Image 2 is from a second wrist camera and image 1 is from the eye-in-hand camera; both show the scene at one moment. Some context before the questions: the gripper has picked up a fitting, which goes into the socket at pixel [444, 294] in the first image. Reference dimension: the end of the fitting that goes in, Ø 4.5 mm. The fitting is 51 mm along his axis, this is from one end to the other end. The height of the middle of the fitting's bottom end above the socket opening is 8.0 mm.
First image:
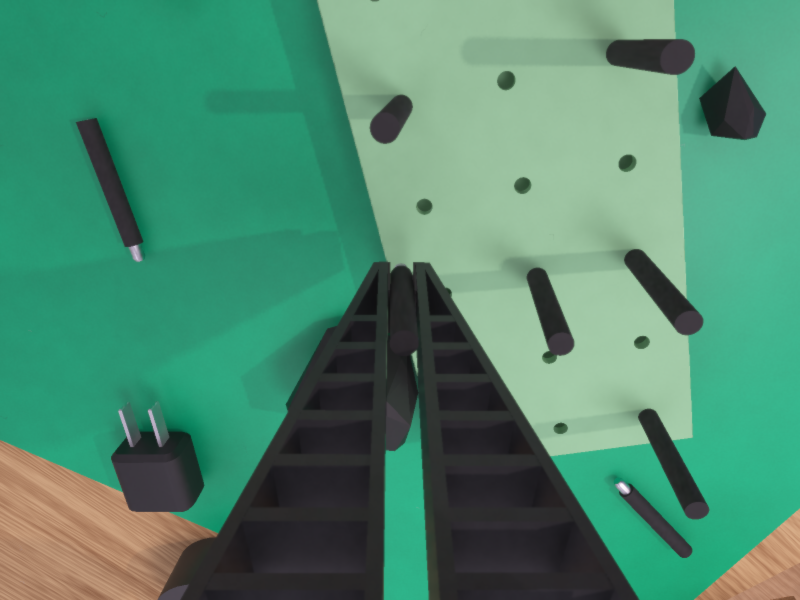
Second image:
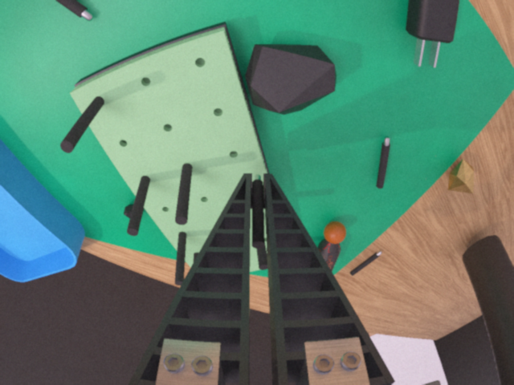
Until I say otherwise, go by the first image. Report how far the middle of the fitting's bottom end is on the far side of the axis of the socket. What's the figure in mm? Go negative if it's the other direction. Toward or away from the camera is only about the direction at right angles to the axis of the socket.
-10.5
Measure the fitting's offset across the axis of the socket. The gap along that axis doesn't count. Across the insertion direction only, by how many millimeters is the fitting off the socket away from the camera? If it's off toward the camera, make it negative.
-10.5 mm
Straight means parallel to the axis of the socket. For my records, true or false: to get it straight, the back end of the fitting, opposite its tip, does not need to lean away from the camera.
False
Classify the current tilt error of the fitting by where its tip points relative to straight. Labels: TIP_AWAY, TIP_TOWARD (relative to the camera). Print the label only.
TIP_AWAY
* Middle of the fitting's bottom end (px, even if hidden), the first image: (400, 268)
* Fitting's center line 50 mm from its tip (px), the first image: (404, 341)
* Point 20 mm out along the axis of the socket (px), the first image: (443, 321)
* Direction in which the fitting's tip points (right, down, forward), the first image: [-0.01, -0.39, 0.92]
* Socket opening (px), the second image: (233, 154)
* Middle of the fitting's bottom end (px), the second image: (257, 176)
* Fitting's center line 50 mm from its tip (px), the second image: (258, 243)
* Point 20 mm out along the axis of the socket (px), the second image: (235, 175)
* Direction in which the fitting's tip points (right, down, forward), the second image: [-0.01, -0.71, 0.70]
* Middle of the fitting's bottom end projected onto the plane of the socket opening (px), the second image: (256, 168)
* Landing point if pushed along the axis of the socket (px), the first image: (402, 259)
